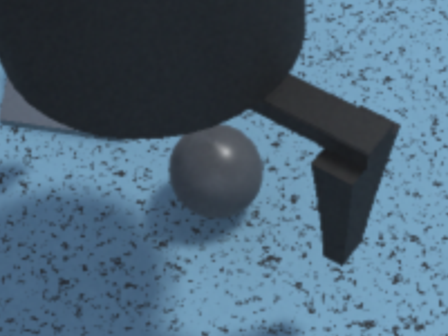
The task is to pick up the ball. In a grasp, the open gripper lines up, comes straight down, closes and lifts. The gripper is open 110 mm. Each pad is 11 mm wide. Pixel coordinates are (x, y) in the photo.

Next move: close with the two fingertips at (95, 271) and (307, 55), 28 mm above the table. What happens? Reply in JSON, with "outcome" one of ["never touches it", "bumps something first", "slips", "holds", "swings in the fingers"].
{"outcome": "slips"}
